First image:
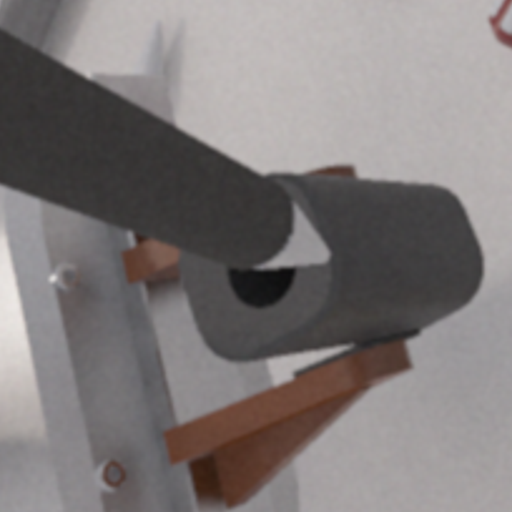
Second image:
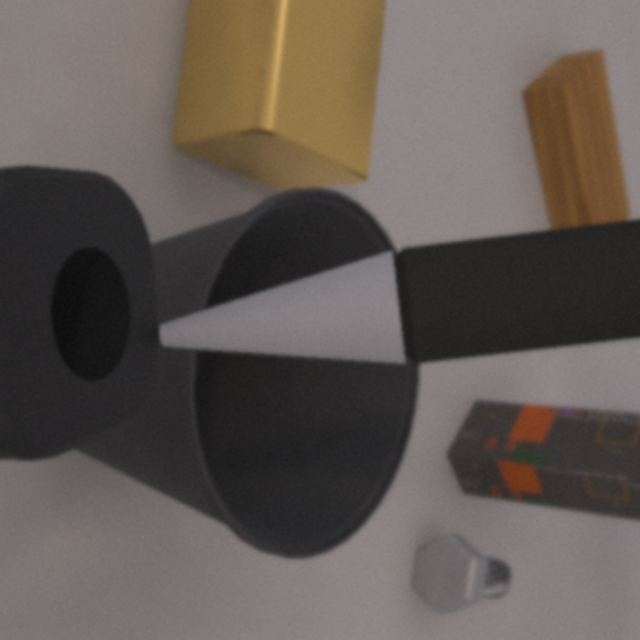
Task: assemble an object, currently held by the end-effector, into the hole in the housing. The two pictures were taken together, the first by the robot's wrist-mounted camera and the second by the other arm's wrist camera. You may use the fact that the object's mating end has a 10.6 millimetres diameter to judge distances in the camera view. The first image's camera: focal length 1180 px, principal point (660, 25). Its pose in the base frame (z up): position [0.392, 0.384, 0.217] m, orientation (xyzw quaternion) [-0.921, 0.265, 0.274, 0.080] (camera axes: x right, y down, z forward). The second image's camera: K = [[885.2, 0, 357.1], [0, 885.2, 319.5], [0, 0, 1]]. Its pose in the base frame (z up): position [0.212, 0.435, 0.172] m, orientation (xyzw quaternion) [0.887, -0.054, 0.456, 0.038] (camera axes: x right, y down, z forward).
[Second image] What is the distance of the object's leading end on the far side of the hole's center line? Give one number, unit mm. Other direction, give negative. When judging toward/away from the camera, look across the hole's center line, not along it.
10.0
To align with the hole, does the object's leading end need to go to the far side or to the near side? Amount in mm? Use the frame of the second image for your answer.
Near side, 10.0 mm
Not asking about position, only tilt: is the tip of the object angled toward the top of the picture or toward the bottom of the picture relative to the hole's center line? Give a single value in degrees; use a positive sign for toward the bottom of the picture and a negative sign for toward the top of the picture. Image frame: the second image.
5.5
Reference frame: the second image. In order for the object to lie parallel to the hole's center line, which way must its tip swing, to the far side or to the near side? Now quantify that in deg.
Far side, 14.9 deg
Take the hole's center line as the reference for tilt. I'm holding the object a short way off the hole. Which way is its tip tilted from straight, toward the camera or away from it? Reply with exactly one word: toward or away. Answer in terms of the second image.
toward
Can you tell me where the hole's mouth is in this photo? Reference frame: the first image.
(261, 266)
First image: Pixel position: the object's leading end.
(322, 255)
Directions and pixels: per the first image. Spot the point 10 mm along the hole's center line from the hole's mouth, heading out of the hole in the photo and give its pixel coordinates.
(214, 268)
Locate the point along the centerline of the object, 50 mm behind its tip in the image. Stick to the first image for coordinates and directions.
(132, 169)
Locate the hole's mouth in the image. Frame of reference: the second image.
(93, 314)
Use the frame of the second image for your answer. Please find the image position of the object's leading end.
(163, 335)
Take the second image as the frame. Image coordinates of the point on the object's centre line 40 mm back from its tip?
(587, 284)
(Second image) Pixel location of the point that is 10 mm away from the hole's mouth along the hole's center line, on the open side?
(200, 311)
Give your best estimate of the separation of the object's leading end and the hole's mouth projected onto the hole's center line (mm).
0.7 mm
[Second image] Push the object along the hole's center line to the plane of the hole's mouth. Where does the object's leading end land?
(156, 335)
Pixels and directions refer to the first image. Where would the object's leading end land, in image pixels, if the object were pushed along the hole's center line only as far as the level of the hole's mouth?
(325, 255)
